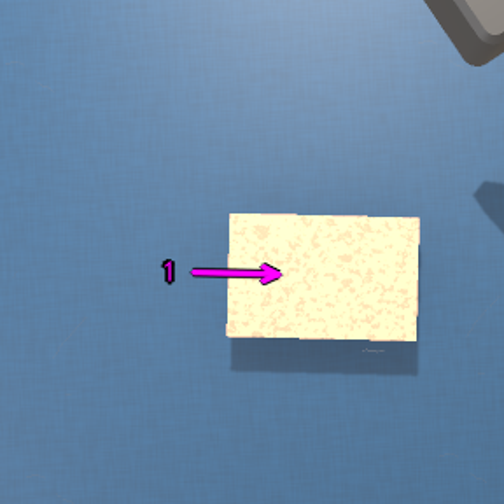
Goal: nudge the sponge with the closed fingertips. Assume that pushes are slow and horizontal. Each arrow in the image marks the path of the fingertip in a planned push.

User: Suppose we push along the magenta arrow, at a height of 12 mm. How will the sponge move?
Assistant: It slides along with almost no turn.
